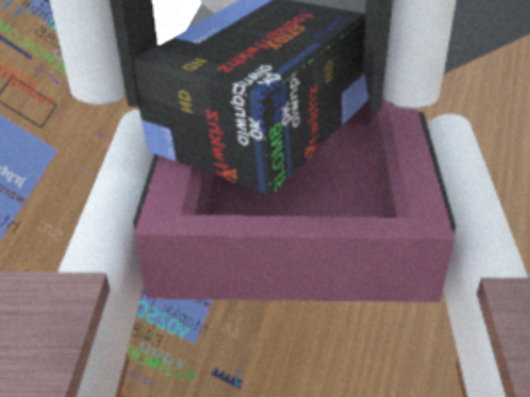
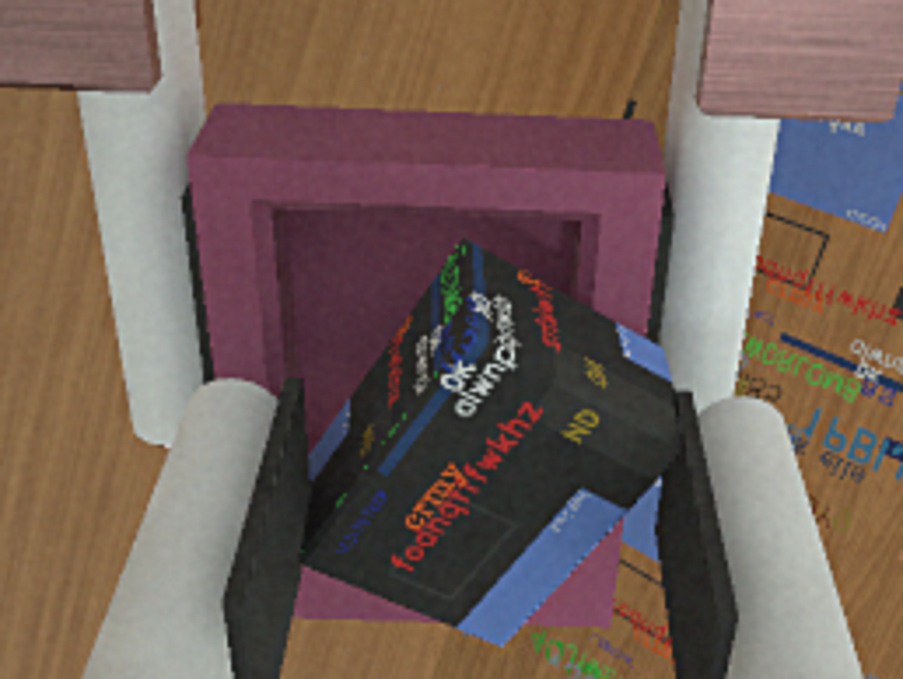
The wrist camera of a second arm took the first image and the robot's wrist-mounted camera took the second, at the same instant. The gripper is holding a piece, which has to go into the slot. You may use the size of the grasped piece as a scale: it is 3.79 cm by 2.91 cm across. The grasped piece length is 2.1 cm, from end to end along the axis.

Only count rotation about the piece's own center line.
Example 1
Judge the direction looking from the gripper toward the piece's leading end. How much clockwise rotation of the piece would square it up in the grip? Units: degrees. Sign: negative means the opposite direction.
-31
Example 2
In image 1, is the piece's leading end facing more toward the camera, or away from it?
away
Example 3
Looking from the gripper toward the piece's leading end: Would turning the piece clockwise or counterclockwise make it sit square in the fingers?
counterclockwise
